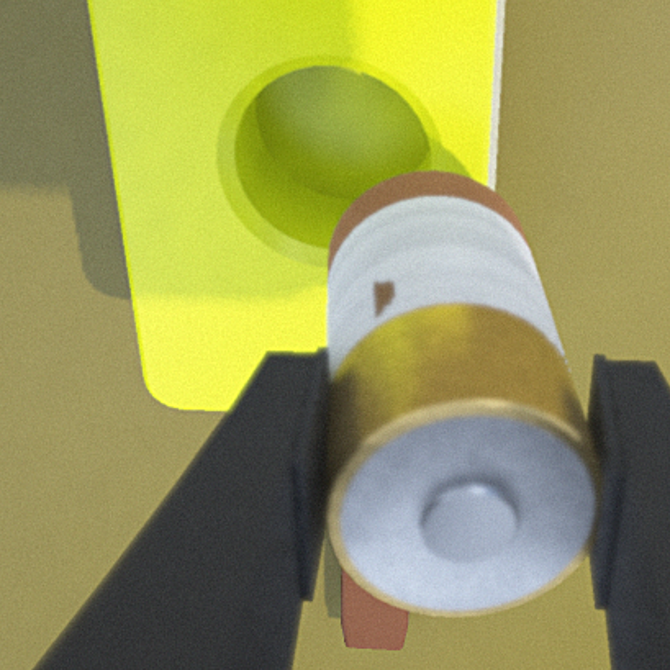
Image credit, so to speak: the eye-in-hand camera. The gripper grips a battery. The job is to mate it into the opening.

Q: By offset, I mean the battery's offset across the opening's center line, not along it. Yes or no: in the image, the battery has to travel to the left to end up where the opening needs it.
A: Yes

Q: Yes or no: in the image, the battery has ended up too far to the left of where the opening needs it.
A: No

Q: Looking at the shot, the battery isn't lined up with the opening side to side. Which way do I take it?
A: Left

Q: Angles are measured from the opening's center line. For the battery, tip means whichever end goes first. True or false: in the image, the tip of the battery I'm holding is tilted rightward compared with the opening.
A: False

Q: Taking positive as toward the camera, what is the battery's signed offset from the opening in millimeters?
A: -6 mm
